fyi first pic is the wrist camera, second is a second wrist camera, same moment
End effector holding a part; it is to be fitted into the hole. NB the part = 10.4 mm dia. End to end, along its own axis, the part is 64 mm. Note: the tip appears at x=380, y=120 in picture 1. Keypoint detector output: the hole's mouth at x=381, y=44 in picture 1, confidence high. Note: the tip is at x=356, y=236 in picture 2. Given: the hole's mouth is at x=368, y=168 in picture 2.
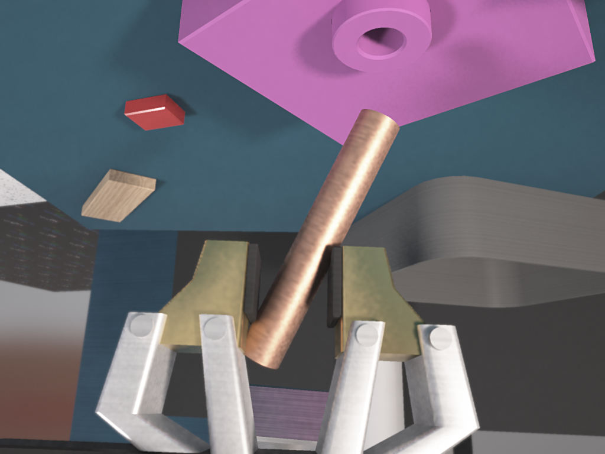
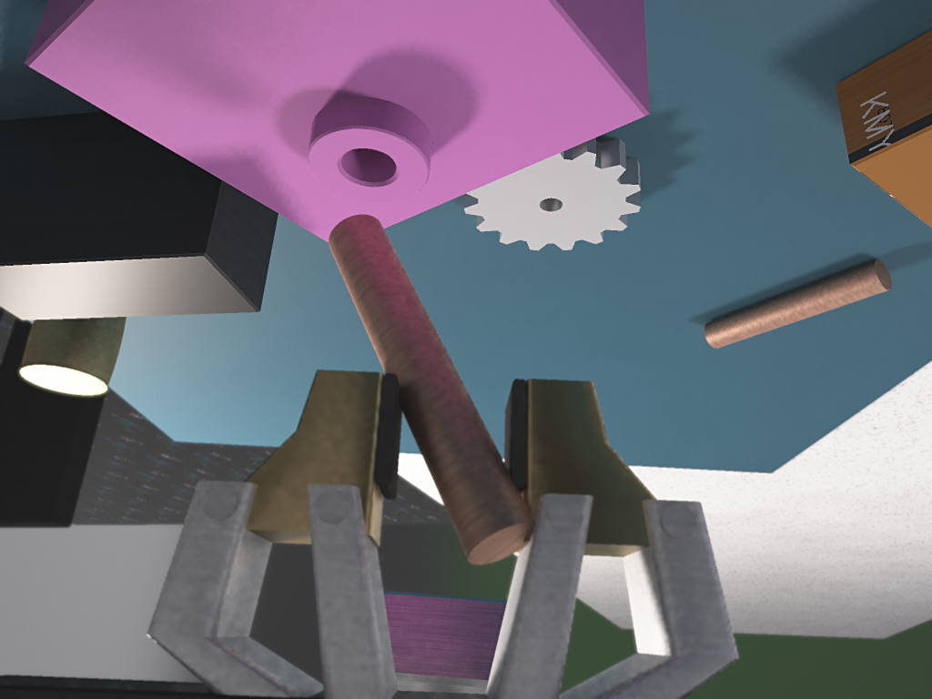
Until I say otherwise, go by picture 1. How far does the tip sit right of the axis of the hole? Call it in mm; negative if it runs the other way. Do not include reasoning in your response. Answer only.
-0.9

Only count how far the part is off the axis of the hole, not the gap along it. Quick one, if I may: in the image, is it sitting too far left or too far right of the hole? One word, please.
left

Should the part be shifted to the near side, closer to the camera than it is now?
Yes

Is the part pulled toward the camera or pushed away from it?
pushed

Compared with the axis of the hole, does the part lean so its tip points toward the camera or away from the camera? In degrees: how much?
9° toward

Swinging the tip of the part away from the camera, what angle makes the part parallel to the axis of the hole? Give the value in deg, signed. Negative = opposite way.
9

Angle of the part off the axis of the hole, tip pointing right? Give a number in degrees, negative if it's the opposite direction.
28

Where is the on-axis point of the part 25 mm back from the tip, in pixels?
x=333, y=211

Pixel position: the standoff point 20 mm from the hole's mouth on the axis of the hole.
x=383, y=116

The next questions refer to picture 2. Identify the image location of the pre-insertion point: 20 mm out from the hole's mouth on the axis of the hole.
x=356, y=256

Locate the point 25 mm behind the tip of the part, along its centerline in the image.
x=403, y=336

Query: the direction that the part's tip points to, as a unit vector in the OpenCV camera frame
[-0.39, -0.73, 0.56]

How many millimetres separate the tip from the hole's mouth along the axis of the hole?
18.5 mm

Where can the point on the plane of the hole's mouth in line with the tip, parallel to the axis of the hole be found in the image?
x=367, y=154

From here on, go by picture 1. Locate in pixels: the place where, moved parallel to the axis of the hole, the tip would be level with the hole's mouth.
x=377, y=55

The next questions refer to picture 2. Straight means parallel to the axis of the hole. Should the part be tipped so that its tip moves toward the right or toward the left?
Its tip should move toward the right.

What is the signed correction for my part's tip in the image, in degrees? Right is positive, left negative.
23°
